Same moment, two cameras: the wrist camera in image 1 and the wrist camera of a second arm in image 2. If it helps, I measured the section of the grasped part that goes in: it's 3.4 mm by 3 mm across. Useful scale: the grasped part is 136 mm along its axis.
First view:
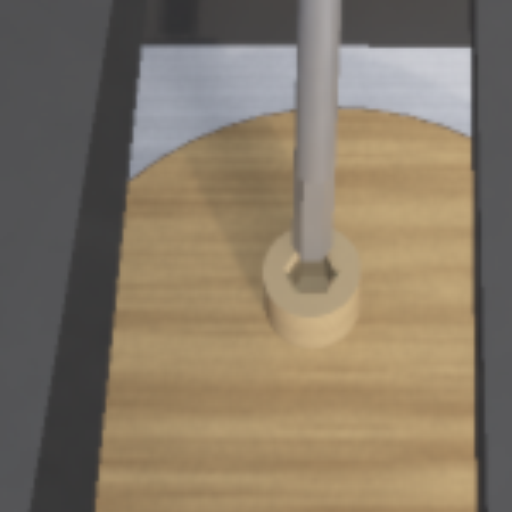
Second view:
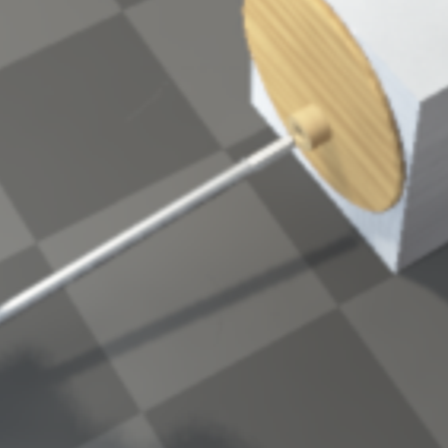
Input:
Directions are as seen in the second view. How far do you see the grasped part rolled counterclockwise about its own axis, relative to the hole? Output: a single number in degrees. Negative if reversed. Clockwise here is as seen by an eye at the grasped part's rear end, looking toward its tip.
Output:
0

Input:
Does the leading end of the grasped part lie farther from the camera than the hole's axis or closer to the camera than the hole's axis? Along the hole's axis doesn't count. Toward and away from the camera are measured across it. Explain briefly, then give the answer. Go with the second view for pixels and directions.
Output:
The second view: tip at (292, 140), hole at (299, 133)
The first view: tip at (312, 247), hole at (311, 270)
Let g be the gap along the axis, d the offset away from the second view's camera, and s the offset downward in the second view
s ≈ 0.6 mm
In the second view it looks 1.8 mm out along the axis: 0.94 g + 0.34 d = 1.8
In the first view it looks 0.1 mm across the axis (right is positive): 0.57 d - 0.82 s = 0.1
Solving: g = 1.5 mm, d = 1.0 mm
Final answer: farther

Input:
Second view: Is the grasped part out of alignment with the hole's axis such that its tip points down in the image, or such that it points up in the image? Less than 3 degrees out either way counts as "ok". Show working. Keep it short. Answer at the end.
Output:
Tip at (292, 140)
50 mm back along its center line: (78, 269)
If it were straight, that would be at (77, 260)
The difference has a component of 7.9 px down in the image
At about 5.13 px/mm, that's 7.9 / 5.13 = 1.5 mm
Its rear end leans asin(1.5 / 50) = 2° that way, so its tip points up in the image
Final answer: ok

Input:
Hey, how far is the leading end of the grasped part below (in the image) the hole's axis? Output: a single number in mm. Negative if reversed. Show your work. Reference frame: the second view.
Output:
Tip at (292, 140), hole at (299, 133)
Gap along the axis ≈ 1.5 mm
Pushed straight in, it lands at (299, 137)
Its miss has a component of 2.8 px down in the image
Scale that way ≈ 4.97 px/mm
Offset = 2.8 / 4.97 = 0.6 mm
Final answer: 0.6

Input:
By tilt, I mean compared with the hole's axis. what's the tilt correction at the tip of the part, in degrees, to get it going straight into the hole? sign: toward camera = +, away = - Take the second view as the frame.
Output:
-8°

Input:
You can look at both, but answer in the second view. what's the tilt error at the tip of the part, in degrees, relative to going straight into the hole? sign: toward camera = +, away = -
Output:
+8°
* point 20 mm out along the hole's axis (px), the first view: (305, 134)
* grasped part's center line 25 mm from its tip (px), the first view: (318, 37)
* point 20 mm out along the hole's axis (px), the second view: (215, 180)
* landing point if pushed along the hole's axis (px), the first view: (312, 257)

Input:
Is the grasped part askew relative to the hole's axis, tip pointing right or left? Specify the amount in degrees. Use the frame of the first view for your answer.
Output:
left, 3 degrees

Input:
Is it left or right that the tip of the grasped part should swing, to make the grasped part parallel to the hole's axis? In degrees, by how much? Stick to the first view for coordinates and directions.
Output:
right, 3 degrees

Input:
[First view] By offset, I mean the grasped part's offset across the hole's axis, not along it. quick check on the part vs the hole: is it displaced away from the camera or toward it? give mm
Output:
away from the camera, 1.2 mm

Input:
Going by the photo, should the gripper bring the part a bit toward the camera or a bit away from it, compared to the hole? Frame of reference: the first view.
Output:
A bit toward the camera, 1.2 mm.
